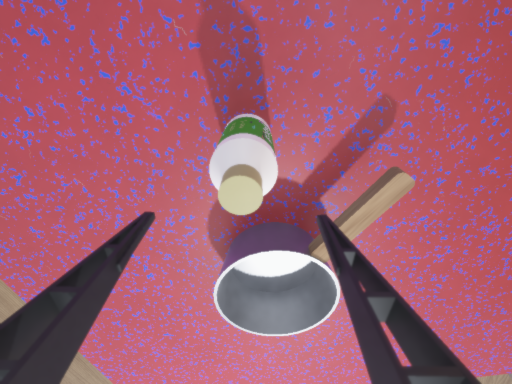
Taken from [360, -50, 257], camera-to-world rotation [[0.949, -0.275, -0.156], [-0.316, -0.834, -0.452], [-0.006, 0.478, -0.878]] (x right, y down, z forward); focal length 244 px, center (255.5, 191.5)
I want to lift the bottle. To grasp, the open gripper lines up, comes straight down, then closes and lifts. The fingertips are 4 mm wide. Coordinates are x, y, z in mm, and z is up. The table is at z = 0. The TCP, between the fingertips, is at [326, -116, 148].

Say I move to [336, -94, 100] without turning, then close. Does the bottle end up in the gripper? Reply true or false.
false
